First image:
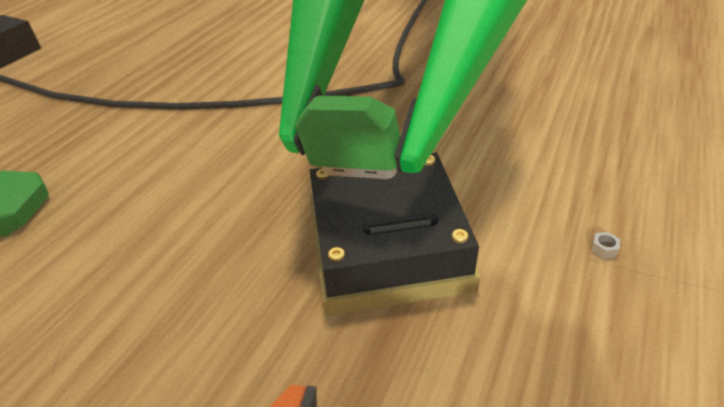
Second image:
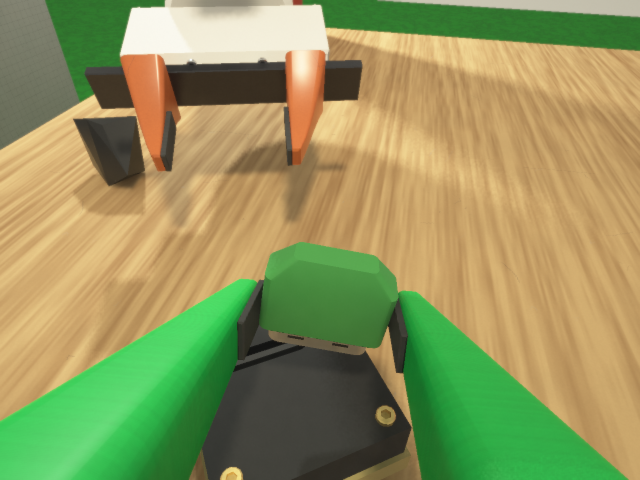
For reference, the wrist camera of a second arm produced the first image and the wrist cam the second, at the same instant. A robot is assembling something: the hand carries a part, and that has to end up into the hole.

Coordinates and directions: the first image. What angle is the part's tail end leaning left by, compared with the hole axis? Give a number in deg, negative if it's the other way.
9

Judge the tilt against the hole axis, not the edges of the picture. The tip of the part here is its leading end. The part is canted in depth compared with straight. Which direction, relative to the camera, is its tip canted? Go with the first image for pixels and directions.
Away from the camera

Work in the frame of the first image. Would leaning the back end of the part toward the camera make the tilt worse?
Yes

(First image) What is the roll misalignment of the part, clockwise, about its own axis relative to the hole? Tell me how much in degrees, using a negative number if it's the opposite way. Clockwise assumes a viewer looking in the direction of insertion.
28

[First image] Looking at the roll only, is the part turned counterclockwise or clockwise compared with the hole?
Clockwise

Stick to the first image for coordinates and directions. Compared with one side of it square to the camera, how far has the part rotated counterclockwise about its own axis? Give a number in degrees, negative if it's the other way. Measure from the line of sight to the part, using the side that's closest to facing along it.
-29

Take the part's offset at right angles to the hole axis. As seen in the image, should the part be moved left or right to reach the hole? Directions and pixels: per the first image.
Right

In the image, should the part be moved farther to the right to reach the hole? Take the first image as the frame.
Yes

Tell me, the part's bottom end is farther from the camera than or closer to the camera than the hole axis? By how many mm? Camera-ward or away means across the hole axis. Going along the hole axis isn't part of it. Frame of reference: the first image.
Farther, 11.4 mm

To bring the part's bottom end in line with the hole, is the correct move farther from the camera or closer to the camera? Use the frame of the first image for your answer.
Closer

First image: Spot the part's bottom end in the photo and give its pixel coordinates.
(359, 171)

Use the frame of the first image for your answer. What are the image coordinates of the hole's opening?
(400, 223)

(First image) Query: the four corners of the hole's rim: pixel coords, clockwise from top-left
(361, 222), (435, 212), (440, 225), (364, 236)

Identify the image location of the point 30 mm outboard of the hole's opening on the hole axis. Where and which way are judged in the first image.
(400, 160)

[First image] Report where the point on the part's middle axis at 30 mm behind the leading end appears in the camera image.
(340, 103)

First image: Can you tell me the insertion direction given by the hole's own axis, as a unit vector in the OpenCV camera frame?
[0.04, 0.74, 0.67]

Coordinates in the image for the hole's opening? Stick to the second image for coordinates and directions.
(264, 351)

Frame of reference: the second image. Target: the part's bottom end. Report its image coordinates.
(317, 339)

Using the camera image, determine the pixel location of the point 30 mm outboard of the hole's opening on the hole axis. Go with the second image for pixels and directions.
(258, 287)

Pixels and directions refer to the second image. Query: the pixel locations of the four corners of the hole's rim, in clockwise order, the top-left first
(218, 357), (301, 330), (309, 346), (224, 375)

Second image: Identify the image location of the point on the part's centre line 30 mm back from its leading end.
(337, 258)

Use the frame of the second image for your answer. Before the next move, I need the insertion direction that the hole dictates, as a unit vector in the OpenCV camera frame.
[-0.02, 0.77, 0.63]

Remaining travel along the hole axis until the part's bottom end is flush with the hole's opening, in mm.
16.7 mm

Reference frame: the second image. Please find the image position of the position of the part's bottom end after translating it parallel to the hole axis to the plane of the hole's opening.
(316, 372)

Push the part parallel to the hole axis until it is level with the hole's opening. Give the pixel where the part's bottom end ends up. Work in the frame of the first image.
(361, 204)

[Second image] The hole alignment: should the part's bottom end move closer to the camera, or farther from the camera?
Farther

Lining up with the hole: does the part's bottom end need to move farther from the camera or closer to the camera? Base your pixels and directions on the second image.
Farther
